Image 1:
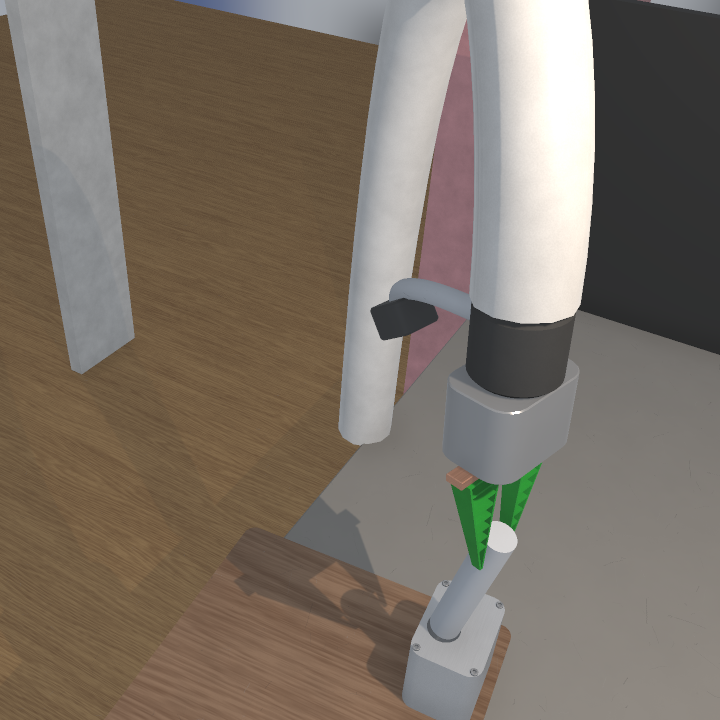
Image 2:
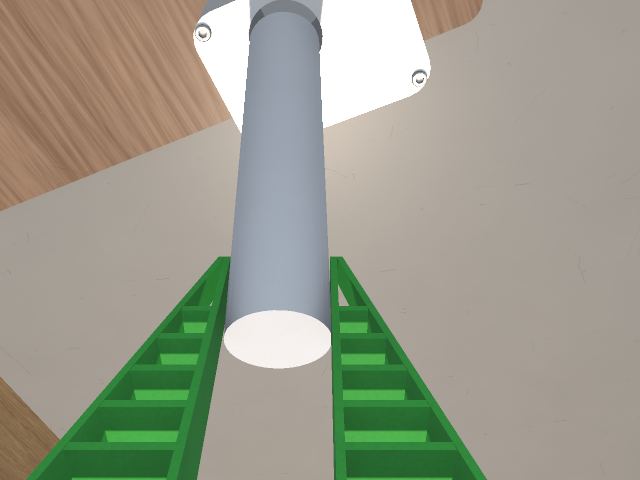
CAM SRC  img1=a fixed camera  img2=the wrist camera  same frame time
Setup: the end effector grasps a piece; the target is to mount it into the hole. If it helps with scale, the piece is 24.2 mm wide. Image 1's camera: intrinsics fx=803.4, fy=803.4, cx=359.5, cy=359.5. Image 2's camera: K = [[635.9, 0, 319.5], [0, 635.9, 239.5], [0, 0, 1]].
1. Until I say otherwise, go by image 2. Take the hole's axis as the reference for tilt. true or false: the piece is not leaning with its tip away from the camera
true
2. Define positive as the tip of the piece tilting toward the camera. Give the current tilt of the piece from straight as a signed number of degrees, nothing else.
12
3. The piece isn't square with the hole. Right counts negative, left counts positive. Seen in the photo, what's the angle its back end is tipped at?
-3°
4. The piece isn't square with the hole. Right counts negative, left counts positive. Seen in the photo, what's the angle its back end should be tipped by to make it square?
3°
